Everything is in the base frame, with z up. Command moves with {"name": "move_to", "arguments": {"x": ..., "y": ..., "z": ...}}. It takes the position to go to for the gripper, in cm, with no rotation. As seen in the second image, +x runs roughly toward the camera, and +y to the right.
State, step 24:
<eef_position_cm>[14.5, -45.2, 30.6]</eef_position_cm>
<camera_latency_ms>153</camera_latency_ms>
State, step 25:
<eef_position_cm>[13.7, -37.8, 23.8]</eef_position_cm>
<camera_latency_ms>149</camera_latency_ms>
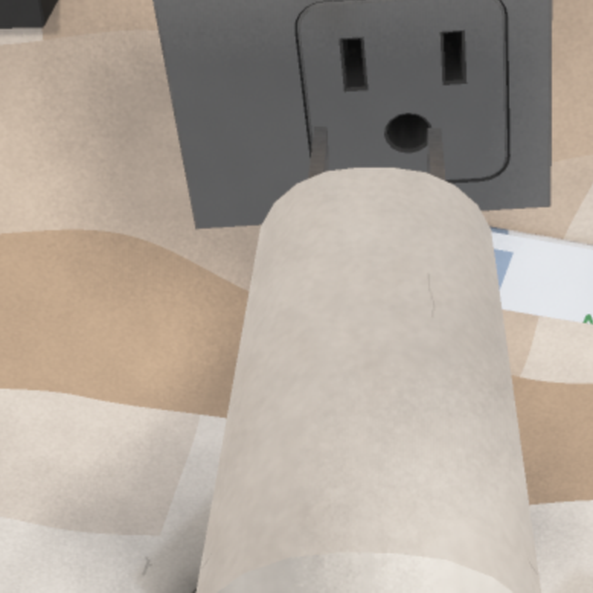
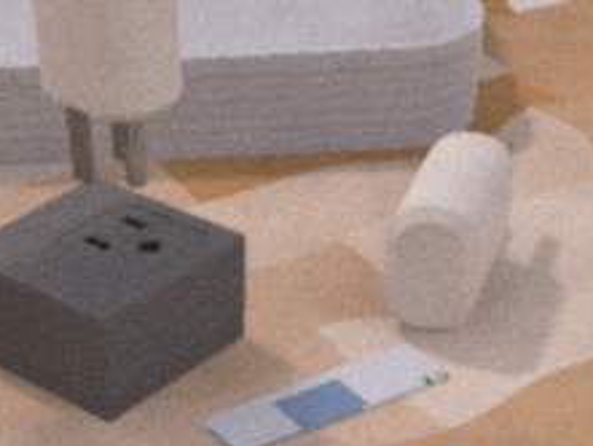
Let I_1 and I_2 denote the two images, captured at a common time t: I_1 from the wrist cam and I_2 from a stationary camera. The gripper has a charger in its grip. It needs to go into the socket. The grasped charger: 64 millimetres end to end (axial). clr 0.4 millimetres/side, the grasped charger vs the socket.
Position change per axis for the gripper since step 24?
[-0.8, 7.4, -6.8]
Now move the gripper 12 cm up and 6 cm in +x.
{"name": "move_to", "arguments": {"x": 19.7, "y": -37.8, "z": 35.8}}
